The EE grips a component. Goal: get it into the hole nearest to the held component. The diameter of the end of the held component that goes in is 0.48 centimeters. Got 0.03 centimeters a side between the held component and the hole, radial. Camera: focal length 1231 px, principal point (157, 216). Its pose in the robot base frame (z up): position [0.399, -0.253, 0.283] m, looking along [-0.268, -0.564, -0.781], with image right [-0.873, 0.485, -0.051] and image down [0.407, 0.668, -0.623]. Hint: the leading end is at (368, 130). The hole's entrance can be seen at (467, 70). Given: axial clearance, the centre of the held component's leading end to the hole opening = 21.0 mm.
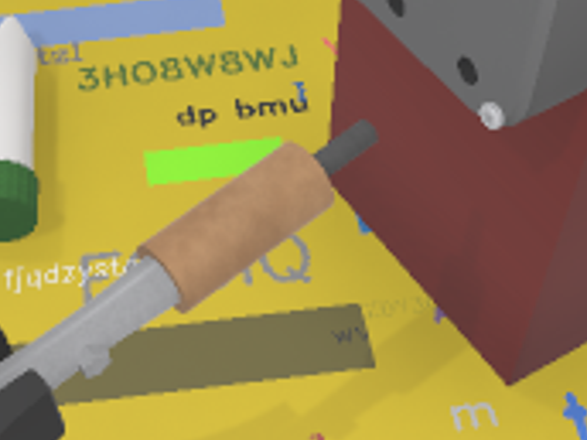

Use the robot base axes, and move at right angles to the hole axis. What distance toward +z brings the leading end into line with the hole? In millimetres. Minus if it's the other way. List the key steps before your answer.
Move toward the bottom of the picture ≈ -2.1 mm, along [0.00, 0.81, -0.58]
Move further from the camera ≈ -2.4 mm, along [0.00, -0.58, -0.81]
z: -2.1 × -0.58 + -2.4 × -0.81 = 3.2 mm
=> 3.2
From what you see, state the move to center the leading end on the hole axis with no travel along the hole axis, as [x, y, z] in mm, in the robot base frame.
[0.0, -0.3, 3.2]
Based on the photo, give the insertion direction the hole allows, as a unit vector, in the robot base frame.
[-1.00, -0.01, 0.00]
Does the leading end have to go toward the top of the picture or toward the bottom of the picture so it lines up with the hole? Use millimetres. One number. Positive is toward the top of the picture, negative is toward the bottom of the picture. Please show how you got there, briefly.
Leading end at (368, 130), hole at (467, 70)
Gap along the axis ≈ 21.0 mm
Pushed straight in, it lands at (466, 84)
Its miss has a component of 11.8 px toward the bottom of the picture
Scale that way ≈ 5.63 px/mm
Offset = 11.8 / 5.63 = 2.1 mm
=> 2.1
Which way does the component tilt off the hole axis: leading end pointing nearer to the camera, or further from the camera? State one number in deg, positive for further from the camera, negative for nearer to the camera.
1
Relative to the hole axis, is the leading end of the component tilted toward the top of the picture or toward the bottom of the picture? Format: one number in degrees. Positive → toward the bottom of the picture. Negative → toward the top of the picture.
-9
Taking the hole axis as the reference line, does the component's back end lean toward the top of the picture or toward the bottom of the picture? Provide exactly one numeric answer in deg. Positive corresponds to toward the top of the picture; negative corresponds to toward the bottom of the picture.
-9
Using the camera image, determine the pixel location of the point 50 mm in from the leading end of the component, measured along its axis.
(142, 294)
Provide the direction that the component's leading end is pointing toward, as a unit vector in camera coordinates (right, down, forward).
[0.79, -0.55, 0.29]
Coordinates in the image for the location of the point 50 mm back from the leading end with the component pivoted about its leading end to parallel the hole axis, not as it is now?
(115, 251)
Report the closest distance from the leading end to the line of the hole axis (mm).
3.2 mm
